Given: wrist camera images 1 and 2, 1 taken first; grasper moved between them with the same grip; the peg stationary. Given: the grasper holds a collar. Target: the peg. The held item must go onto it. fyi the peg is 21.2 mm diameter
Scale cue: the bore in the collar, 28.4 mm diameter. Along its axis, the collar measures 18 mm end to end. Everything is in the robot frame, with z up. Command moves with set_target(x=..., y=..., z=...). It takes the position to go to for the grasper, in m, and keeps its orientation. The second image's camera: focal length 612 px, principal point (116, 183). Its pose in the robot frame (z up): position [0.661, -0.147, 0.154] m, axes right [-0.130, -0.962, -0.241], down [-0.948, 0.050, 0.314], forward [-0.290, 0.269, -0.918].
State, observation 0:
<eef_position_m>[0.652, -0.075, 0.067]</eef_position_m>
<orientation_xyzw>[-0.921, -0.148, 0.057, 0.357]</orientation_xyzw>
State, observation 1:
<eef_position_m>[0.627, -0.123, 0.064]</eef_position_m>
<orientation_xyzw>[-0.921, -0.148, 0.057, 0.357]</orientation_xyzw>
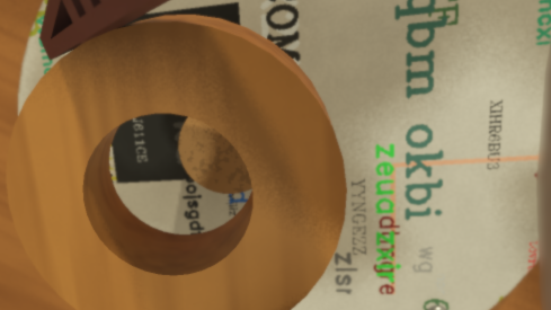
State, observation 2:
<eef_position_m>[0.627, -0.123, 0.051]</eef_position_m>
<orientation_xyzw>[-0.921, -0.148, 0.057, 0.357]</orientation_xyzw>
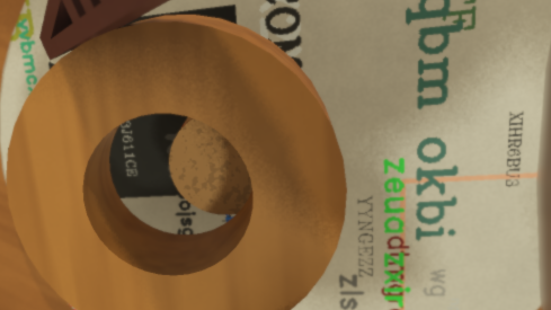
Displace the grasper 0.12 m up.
set_target(x=0.627, y=-0.123, z=0.171)
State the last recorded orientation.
[-0.921, -0.148, 0.057, 0.357]
